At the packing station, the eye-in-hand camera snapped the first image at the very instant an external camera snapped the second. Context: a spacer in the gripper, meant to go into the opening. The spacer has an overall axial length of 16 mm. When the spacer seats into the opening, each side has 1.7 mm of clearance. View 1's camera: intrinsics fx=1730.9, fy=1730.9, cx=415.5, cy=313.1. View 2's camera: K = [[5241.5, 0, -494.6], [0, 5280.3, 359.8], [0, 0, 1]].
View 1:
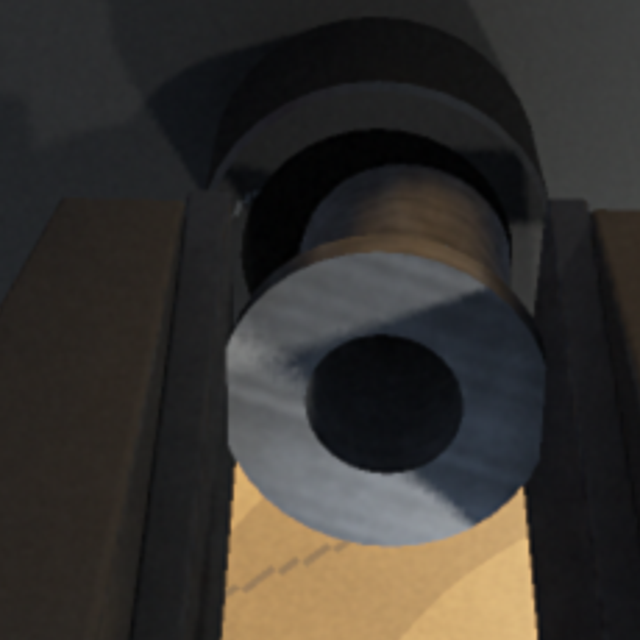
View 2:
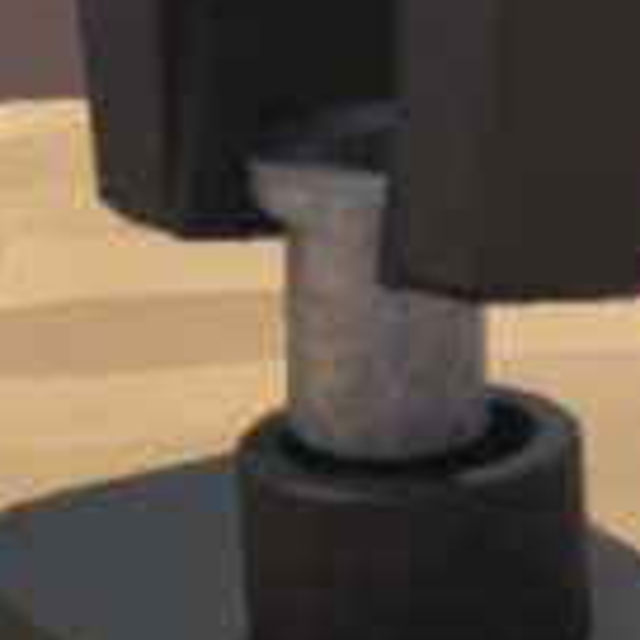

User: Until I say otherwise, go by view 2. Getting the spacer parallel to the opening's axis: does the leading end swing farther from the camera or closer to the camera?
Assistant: closer
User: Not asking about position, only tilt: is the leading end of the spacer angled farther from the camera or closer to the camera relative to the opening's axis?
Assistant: farther
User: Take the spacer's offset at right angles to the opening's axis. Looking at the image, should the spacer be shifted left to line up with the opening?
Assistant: No
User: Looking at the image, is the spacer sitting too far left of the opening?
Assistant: Yes
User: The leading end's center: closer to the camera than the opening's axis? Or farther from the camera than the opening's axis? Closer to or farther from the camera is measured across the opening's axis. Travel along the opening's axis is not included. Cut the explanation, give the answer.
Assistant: farther
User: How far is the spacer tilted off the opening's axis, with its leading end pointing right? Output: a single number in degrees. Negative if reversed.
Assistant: -3
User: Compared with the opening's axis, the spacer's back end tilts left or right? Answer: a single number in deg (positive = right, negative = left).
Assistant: +3
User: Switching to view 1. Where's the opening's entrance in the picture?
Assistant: [377, 256]
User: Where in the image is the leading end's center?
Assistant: [405, 262]
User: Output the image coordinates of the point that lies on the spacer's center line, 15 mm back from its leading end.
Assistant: [386, 391]
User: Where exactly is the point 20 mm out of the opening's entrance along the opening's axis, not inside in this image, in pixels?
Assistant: [381, 439]
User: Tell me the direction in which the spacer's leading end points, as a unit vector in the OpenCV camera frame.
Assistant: [0.06, -0.43, 0.90]
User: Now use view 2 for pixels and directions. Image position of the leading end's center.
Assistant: [387, 418]
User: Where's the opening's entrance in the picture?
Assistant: [406, 434]
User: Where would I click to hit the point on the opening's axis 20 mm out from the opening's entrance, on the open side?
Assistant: [385, 100]
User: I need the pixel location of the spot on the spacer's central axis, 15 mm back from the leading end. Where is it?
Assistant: [385, 174]
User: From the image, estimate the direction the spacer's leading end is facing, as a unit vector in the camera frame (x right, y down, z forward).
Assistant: [0.07, 0.92, 0.38]
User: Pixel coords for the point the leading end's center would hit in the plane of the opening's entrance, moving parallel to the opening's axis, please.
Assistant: [388, 429]
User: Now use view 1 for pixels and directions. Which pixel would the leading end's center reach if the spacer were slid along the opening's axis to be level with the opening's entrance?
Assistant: [405, 258]
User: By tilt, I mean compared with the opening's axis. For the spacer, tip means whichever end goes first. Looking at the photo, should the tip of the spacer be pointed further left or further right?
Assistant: It should be pointed further left.
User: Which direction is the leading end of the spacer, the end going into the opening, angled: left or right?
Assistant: right
